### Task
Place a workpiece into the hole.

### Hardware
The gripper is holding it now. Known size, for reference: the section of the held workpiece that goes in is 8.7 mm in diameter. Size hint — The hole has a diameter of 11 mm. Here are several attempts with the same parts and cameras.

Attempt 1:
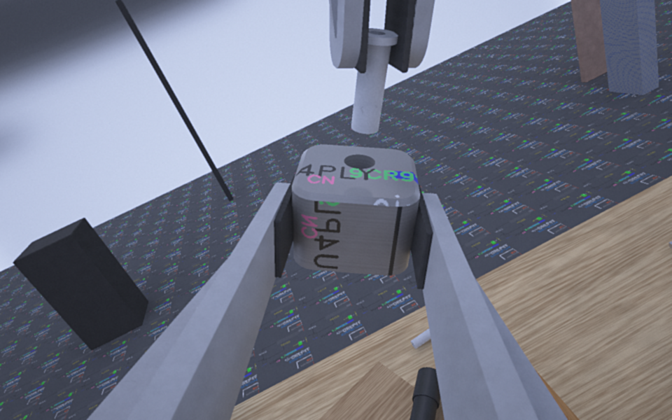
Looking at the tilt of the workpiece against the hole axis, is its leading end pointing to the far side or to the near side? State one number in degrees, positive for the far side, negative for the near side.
1
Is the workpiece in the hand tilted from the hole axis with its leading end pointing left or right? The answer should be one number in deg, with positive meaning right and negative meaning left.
-3
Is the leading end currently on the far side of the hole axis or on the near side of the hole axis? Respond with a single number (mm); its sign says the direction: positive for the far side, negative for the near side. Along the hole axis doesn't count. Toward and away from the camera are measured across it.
-4
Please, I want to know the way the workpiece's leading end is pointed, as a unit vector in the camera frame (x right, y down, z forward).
[-0.08, 0.82, 0.57]
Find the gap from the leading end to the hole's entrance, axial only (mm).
14

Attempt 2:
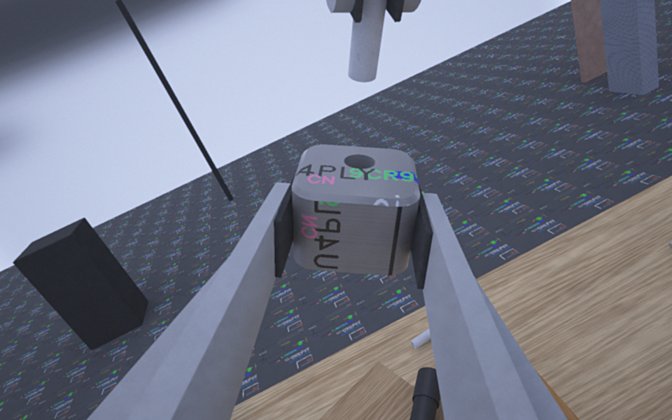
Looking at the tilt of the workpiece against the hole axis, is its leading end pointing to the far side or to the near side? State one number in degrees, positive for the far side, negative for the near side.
11
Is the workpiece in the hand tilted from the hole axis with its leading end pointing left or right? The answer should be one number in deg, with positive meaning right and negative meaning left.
-2
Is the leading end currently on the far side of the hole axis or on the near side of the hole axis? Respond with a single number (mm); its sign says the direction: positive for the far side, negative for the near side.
-1
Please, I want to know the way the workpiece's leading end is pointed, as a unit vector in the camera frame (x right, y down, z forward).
[-0.06, 0.70, 0.71]
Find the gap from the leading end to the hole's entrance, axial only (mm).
30
